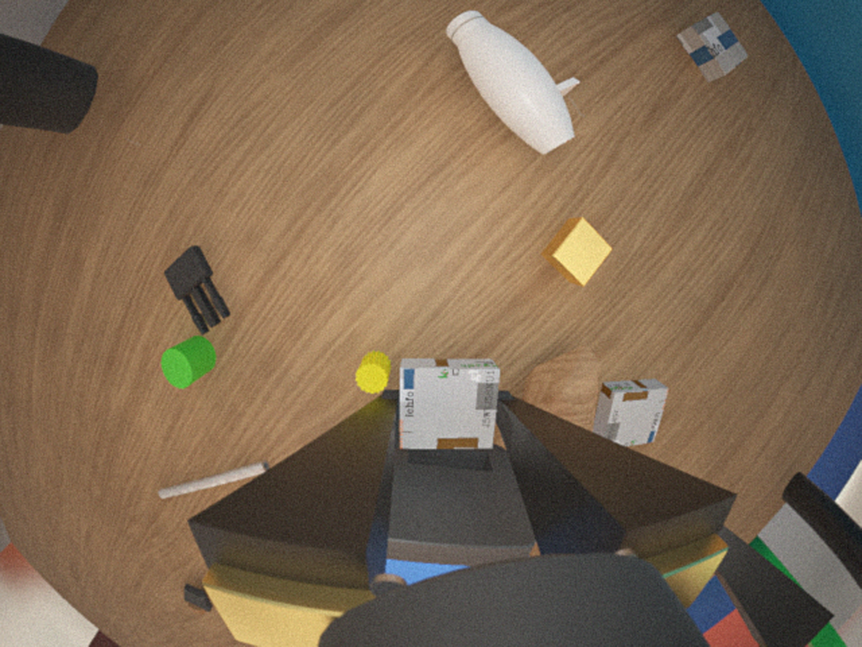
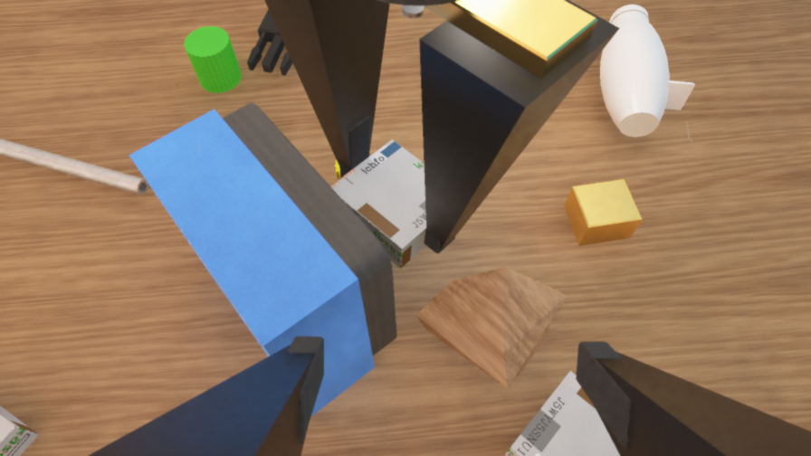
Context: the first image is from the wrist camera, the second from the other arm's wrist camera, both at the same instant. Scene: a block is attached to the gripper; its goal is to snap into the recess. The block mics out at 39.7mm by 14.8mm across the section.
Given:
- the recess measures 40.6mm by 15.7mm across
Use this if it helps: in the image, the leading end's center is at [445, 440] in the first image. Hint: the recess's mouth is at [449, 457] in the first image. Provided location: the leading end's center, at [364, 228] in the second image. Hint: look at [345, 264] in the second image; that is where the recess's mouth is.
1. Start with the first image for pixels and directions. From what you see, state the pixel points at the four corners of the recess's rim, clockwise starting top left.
[408, 443], [487, 452], [492, 471], [407, 462]
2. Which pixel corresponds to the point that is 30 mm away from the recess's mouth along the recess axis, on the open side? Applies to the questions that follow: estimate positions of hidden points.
[463, 404]
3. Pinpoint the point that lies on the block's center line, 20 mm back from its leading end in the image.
[447, 400]
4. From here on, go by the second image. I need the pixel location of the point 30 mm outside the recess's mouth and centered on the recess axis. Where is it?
[405, 223]
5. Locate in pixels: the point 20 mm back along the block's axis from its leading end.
[399, 199]
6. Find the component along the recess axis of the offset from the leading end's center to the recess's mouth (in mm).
13.6
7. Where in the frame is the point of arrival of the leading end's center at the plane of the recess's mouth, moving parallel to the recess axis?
[335, 247]
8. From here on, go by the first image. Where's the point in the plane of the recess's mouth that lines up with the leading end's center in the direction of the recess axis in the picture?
[439, 464]
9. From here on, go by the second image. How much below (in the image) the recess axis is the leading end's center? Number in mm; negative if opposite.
-7.7
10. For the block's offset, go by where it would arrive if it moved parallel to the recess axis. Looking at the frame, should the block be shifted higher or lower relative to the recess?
Lower
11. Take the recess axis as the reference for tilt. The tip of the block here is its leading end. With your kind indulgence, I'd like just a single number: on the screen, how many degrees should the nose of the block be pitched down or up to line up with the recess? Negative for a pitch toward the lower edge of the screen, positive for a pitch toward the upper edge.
+5°
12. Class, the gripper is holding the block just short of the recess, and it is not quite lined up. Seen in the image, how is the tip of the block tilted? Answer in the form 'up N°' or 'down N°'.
down 5°
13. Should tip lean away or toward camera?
away
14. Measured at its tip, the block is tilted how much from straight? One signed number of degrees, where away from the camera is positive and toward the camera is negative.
-8°
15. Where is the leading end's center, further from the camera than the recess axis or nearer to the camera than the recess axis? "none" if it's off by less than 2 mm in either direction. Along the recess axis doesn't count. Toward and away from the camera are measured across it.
Nearer
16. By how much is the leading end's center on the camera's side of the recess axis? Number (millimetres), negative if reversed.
3.2
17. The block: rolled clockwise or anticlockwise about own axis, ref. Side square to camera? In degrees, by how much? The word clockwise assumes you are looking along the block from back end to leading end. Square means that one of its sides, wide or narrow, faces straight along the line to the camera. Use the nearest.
26 deg clockwise
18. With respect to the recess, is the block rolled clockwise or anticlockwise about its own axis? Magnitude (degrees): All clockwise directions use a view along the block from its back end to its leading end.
0 deg
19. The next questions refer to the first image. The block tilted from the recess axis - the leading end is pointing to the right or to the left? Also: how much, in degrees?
9 deg right
